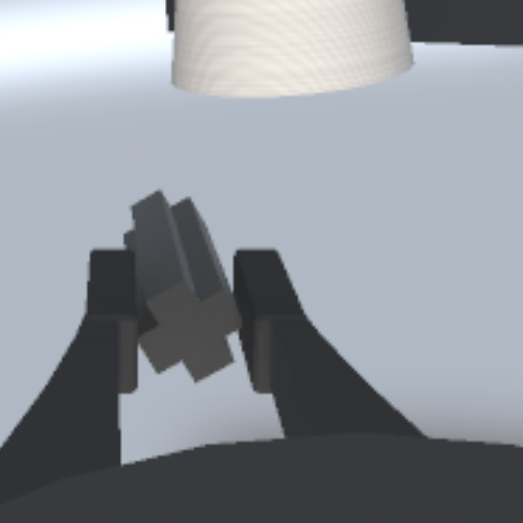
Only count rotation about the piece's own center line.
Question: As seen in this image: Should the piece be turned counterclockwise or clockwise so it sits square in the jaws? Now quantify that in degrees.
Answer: clockwise, 31°
